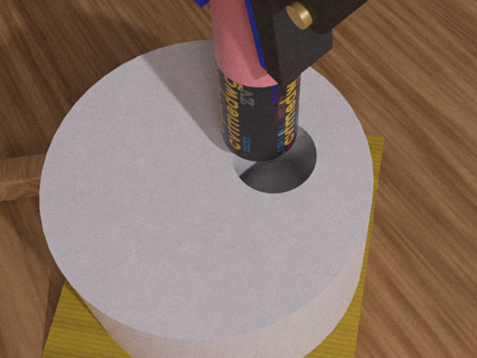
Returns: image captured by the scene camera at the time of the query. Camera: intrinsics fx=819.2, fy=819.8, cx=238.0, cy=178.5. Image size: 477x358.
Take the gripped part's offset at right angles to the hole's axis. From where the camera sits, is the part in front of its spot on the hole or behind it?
behind
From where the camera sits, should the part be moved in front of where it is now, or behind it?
in front
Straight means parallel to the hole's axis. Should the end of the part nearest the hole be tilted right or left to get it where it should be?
right
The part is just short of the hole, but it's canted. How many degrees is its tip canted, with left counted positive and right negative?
+3°
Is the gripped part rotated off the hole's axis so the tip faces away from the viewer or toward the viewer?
toward
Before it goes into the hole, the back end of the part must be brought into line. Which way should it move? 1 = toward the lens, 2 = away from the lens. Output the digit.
1
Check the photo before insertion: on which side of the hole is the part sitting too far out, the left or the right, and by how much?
The left, 3.5 mm
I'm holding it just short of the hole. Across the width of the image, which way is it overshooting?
To the left.
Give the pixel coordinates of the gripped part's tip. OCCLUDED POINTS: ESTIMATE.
[259, 129]
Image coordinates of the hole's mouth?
[274, 155]
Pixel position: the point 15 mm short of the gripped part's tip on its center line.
[259, 98]
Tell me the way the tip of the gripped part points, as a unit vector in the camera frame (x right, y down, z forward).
[0.03, 0.48, 0.88]
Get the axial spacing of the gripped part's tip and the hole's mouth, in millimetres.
7.4
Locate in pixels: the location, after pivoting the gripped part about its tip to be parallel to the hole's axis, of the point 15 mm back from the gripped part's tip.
[256, 100]
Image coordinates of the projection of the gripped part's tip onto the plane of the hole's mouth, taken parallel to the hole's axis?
[260, 142]
